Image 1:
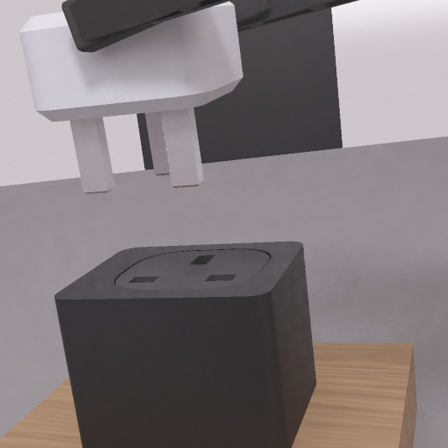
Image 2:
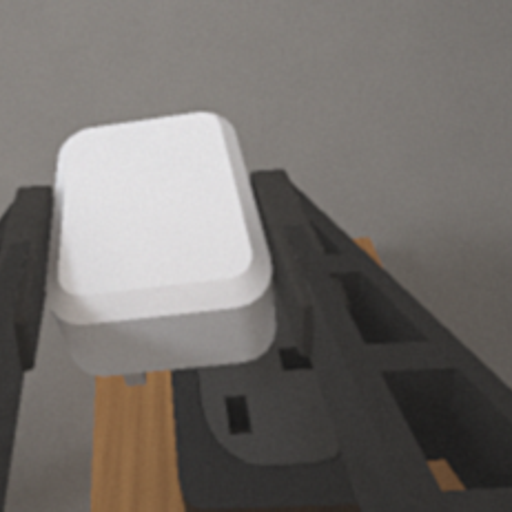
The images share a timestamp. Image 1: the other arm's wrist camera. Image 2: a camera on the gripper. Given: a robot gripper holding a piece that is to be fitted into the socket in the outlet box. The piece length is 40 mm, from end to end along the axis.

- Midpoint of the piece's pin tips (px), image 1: [157, 179]
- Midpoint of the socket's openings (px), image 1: [193, 267]
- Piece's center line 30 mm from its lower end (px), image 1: [137, 51]
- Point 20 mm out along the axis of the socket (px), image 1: [184, 197]
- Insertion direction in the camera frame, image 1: [0.12, 0.96, 0.25]
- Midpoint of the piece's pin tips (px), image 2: [176, 309]
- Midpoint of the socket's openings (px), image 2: [268, 359]
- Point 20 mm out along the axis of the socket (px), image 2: [268, 316]
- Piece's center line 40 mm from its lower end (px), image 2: [147, 192]
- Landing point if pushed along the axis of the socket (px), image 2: [186, 373]
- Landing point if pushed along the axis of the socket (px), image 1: [174, 292]
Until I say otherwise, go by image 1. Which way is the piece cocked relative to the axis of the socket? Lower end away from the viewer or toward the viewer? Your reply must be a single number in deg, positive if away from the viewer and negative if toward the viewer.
2.3
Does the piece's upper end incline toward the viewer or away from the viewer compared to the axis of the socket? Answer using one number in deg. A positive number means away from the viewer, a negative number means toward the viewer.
-2.3
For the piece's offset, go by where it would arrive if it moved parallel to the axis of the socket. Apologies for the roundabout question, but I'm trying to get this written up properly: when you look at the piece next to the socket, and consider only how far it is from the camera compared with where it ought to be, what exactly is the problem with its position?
It's too close to the camera
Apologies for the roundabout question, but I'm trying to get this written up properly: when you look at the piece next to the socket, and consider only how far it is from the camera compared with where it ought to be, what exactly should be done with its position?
Move it farther from the camera
